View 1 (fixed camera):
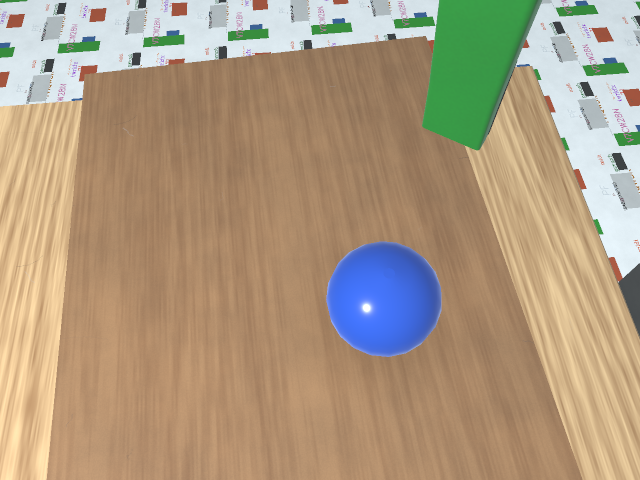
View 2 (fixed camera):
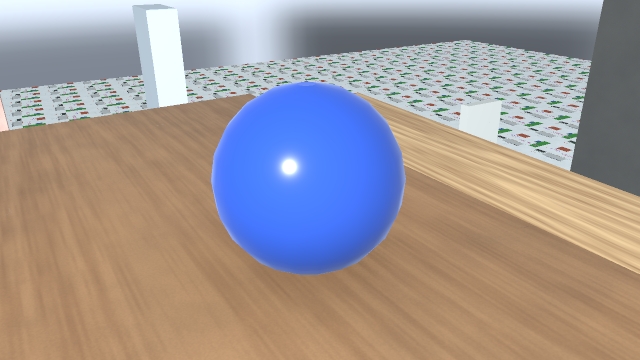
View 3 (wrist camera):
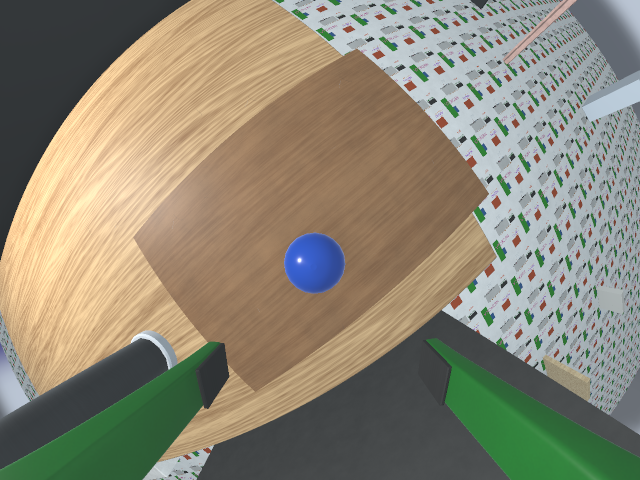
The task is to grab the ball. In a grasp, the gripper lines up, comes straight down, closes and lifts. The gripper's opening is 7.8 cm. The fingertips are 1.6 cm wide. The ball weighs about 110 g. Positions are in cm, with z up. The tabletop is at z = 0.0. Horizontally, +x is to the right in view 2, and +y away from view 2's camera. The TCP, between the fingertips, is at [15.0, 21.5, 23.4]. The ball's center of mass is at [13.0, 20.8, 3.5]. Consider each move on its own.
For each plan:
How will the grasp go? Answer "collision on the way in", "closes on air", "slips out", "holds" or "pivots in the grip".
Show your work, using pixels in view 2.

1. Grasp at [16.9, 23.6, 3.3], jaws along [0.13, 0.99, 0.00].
Open fingertips: [406, 192] and [401, 125]
Their height above the table: 3.3 cm
Way in: a finger hits the ball at [385, 133].
Answer: collision on the way in

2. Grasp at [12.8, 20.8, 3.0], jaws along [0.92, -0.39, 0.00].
Open fingertips: [215, 175] and [407, 207]
Their height above the table: 3.0 cm
Way in: clear.
The fingers overlap it by 4.0 cm from their tips.
Width at the pads: 6.9 cm
Once gripped, the pads press on it head-on.
Weight: about 110 g
Center of mass: [308, 178], 0.2 cm horizontally from the middle of where it's gripped
The pads can hold that.
Answer: holds

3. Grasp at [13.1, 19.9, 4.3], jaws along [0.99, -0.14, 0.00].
Open fingertips: [202, 163] and [426, 172]
Their height above the table: 4.3 cm
Way in: clear.
The fingers overlap it by 2.7 cm from their tips.
Width at the pads: 6.6 cm
Once gripped, the pads press on it about 15° from head-on.
Weight: about 110 g
Center of mass: [308, 178], 0.9 cm horizontally from the middle of where it's gripped
The pads can hold that.
Answer: holds
